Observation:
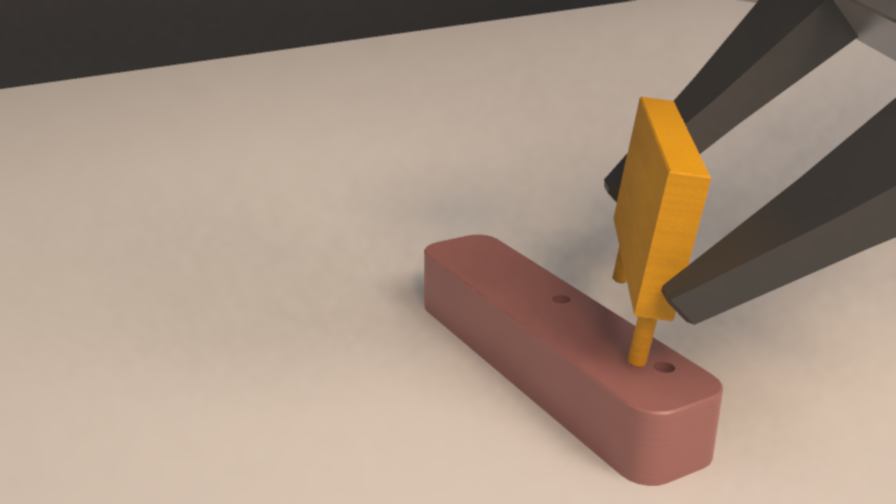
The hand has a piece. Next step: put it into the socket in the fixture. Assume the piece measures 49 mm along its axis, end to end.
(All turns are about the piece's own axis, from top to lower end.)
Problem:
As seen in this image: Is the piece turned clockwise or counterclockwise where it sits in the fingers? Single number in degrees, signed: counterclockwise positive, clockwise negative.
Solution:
-8
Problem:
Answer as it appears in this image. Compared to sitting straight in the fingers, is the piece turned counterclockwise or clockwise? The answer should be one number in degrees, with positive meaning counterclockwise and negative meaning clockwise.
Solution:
-8
